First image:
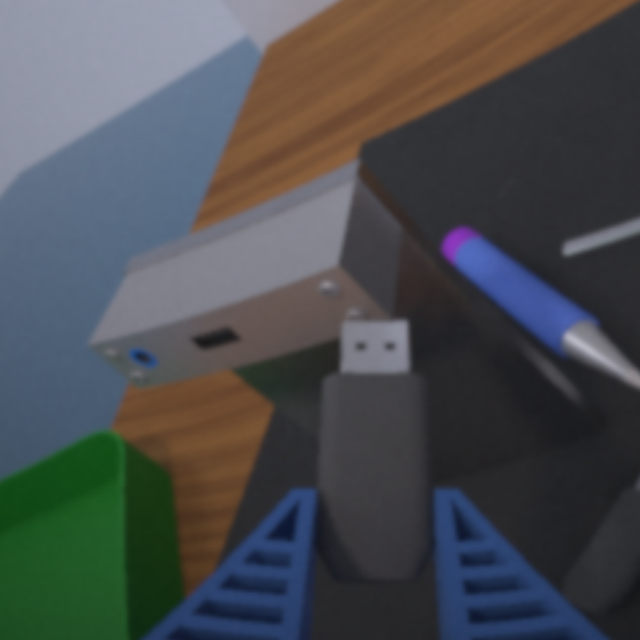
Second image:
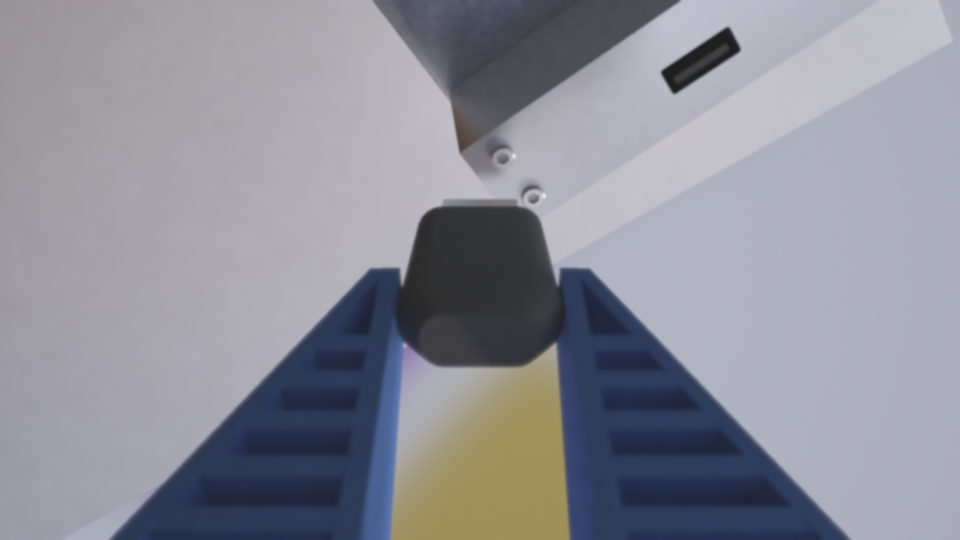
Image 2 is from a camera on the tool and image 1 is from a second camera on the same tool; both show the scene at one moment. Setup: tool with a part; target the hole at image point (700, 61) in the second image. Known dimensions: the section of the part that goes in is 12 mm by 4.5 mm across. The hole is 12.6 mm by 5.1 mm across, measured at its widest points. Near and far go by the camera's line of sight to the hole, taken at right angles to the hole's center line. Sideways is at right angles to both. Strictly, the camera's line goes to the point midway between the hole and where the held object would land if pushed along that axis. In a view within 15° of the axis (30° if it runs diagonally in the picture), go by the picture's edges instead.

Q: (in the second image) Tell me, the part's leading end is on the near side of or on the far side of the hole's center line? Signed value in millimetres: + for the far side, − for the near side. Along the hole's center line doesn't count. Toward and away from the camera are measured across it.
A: 1.3
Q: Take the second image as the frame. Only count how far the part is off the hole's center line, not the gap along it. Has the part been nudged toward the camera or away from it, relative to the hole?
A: Away from it
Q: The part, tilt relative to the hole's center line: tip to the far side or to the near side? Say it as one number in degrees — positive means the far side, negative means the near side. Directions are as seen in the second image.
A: 14
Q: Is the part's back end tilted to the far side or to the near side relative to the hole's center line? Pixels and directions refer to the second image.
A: Near side
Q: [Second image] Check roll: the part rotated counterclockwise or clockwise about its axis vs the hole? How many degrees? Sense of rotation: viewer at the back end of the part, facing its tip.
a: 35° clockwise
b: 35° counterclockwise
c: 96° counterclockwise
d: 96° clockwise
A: a
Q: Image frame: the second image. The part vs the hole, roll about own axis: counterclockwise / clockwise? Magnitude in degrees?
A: Clockwise, 35°
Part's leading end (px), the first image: (375, 326)
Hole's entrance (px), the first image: (215, 339)
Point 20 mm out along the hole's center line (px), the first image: (190, 406)
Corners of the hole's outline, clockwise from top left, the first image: (188, 338), (228, 326), (243, 339), (203, 351)
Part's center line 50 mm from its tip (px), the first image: (375, 575)
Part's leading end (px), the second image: (480, 212)
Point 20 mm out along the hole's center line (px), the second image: (745, 106)
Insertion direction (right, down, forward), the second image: [-0.09, -0.53, 0.84]
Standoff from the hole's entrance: 8.1 mm
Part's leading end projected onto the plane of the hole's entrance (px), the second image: (475, 189)
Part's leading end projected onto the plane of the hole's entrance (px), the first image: (379, 296)
